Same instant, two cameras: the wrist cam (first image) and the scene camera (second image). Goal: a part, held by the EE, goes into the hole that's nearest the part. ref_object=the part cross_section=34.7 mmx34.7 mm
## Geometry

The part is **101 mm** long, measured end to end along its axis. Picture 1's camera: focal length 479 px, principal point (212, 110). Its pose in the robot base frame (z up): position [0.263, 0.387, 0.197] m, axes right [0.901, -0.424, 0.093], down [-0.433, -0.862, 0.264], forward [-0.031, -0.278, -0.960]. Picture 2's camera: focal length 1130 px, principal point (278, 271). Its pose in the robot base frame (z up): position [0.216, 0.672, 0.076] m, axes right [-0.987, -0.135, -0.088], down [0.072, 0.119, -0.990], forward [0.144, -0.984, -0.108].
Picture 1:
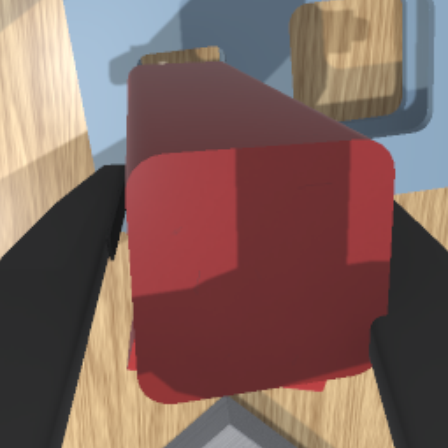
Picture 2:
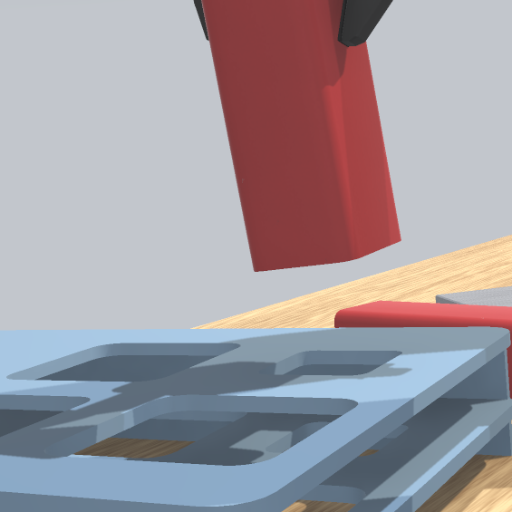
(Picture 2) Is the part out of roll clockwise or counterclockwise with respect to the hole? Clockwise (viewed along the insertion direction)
Clockwise

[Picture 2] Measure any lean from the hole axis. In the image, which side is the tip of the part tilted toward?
Right

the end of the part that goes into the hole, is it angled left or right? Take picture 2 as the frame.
right

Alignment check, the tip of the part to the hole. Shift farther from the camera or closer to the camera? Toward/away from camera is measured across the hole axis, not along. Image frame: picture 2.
Farther

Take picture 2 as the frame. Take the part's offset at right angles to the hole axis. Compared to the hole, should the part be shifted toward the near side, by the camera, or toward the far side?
Toward the far side, 1 mm.

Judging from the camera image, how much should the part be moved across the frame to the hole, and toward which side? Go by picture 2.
2 mm toward the left

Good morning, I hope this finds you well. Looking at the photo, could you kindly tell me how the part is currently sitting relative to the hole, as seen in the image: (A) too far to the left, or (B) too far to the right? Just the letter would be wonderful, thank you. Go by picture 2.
B

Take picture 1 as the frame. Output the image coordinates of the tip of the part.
(182, 114)

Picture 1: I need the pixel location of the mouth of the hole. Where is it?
(185, 93)

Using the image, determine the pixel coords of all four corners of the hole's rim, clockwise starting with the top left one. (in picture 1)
(135, 55), (224, 44), (233, 129), (148, 140)

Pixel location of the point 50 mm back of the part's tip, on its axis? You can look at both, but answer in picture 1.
(205, 159)

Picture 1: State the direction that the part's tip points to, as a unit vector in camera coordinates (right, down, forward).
[-0.17, -0.20, 0.97]

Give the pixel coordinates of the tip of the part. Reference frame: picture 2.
(328, 255)

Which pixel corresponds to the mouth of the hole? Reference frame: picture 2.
(331, 362)

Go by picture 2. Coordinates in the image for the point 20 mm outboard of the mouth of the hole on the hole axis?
(325, 295)

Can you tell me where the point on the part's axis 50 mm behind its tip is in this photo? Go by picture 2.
(296, 84)

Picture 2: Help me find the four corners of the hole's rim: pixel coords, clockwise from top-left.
(251, 374), (303, 350), (407, 350), (363, 375)

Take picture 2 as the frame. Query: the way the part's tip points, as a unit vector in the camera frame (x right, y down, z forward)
[0.19, 0.98, 0.12]

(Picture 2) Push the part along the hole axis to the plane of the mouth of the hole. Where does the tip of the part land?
(337, 362)

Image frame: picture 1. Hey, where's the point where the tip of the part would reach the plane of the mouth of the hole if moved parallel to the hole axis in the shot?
(180, 93)
